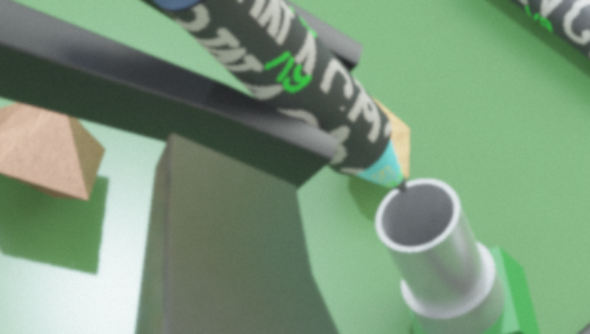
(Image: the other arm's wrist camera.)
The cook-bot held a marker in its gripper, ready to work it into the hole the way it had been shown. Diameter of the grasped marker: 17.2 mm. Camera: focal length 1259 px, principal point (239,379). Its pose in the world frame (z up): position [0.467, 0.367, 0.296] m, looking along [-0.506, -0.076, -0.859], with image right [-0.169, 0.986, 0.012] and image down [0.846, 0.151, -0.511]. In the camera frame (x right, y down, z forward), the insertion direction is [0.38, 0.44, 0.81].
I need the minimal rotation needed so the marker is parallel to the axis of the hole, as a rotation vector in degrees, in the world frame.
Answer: [-8, -7, -2]
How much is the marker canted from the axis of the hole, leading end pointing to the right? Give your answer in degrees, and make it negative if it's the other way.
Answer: +11
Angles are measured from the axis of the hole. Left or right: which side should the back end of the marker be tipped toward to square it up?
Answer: Right
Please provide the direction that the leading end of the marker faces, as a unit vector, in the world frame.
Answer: [-0.22, 0.50, -0.84]
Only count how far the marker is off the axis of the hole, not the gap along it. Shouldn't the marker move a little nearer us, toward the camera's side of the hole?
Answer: No
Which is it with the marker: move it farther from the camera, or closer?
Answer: Move it farther from the camera, 1.0 mm.
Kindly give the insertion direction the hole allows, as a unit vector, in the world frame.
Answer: [-0.10, 0.38, -0.92]
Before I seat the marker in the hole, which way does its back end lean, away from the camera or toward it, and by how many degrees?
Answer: Toward the camera, by 3 degrees.
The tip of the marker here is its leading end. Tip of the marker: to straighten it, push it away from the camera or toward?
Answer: Toward
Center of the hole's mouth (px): (417,214)
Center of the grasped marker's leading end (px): (404,189)
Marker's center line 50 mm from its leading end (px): (302,83)
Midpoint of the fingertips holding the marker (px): (329,119)
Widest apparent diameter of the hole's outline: 77 px
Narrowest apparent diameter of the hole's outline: 60 px
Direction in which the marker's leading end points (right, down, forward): [0.52, 0.31, 0.79]
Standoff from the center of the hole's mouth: 1.24 cm
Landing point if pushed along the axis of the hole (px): (418,217)
